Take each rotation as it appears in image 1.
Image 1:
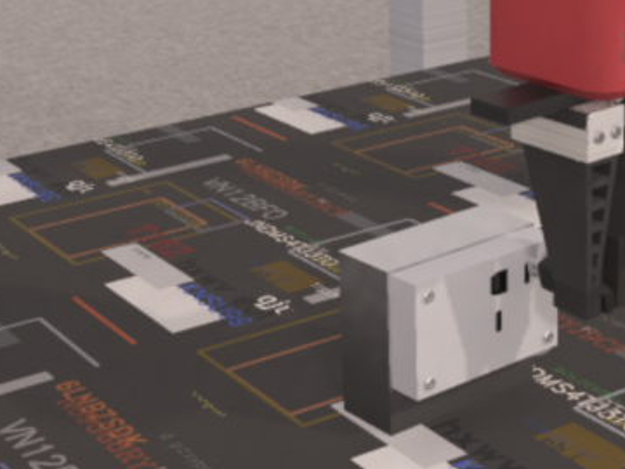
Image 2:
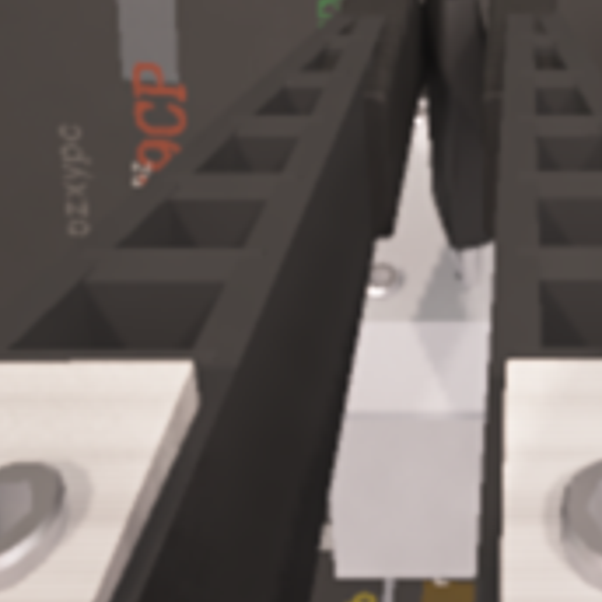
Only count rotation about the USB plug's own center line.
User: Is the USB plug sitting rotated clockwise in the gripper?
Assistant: no
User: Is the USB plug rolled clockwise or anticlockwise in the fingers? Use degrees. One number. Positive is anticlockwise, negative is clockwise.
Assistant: +17.7
